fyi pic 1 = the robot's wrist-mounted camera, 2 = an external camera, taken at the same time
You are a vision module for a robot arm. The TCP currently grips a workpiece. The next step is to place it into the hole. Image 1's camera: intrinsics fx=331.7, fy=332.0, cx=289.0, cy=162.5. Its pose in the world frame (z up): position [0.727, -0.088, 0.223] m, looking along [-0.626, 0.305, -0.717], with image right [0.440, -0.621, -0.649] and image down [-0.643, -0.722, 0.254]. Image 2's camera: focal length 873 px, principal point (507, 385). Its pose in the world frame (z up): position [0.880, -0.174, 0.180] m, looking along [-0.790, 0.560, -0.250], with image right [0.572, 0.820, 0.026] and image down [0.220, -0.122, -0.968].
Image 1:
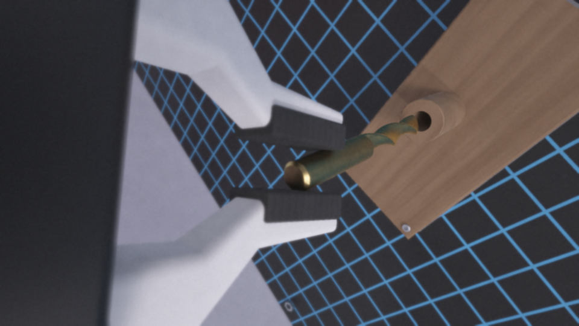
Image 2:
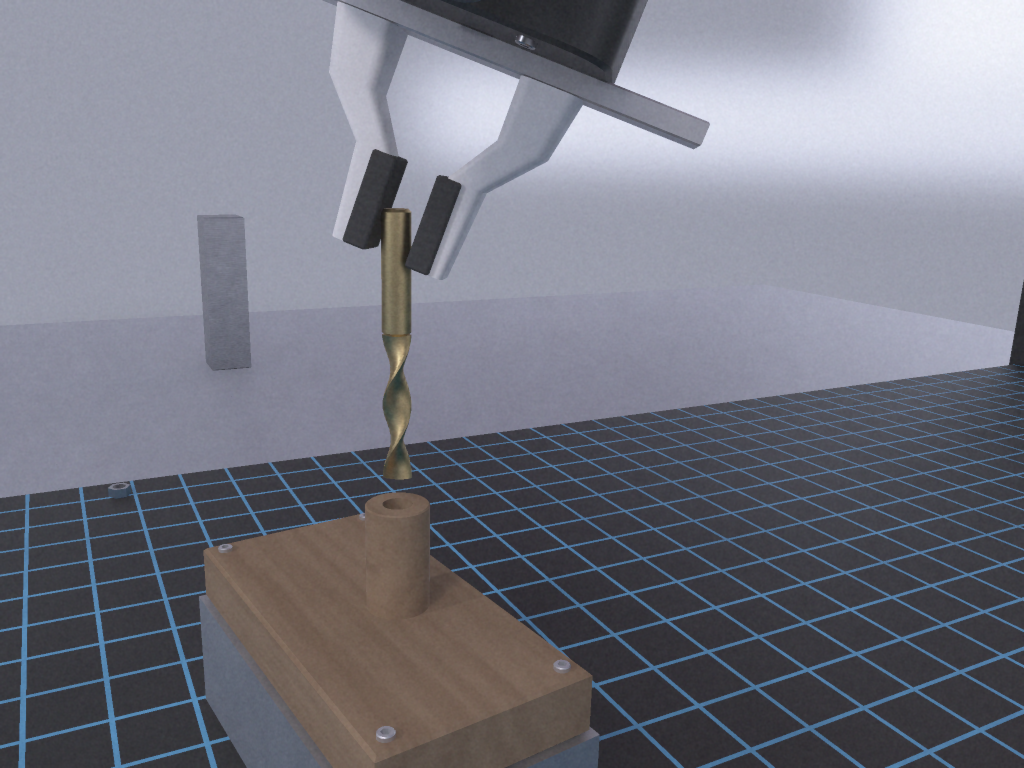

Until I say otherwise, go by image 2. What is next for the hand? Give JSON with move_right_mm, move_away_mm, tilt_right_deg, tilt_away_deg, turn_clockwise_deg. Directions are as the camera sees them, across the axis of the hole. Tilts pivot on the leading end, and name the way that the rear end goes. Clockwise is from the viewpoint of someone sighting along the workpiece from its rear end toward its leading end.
{"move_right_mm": 0.0, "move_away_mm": 0.0, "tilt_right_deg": 0, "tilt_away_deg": 0, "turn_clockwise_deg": 0}
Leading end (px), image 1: (413, 124)
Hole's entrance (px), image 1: (420, 121)
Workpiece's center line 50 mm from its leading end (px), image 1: (345, 155)
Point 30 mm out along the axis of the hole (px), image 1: (388, 135)
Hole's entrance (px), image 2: (397, 503)
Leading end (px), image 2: (397, 477)
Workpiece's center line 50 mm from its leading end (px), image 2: (396, 297)
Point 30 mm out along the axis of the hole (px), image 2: (397, 400)
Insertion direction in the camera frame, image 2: [-0.03, 0.97, 0.25]
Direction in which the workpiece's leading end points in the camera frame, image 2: [-0.03, 0.97, 0.25]
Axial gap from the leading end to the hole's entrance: 8 mm
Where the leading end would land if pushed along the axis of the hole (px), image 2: (397, 503)
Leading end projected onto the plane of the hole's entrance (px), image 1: (420, 121)
